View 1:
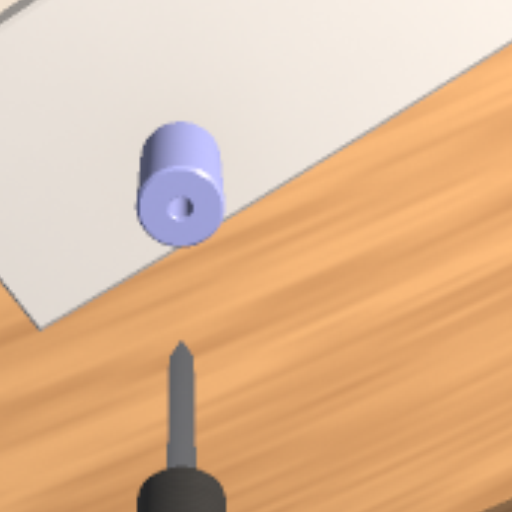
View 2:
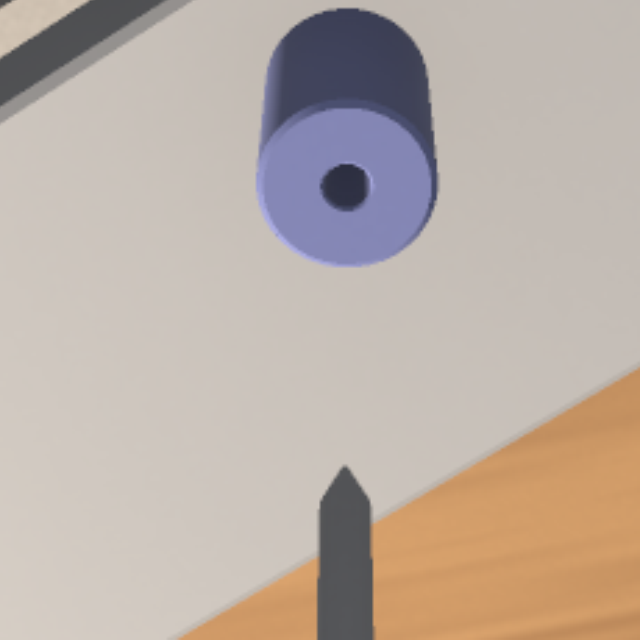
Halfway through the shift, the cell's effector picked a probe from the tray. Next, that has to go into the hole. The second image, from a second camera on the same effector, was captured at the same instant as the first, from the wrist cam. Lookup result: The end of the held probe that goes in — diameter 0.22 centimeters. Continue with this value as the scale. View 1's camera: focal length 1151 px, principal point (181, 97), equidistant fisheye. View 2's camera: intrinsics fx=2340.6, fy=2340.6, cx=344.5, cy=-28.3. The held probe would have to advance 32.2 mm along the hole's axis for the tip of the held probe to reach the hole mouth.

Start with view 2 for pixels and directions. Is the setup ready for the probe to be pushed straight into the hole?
Yes. It's lined up and straight, so slide it straight in.
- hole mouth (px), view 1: (180, 208)
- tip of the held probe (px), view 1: (181, 342)
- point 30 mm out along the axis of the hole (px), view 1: (180, 331)
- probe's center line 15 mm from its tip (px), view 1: (181, 432)
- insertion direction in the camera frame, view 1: [0.00, -0.29, 0.96]
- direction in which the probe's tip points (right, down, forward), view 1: [0.00, -0.29, 0.96]
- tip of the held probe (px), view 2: (345, 469)
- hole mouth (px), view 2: (347, 186)
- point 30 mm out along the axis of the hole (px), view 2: (347, 444)
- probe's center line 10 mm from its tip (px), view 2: (345, 594)
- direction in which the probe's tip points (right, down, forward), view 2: [0.00, -0.30, 0.95]
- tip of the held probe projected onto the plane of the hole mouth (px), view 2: (345, 186)
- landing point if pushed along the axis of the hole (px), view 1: (181, 208)
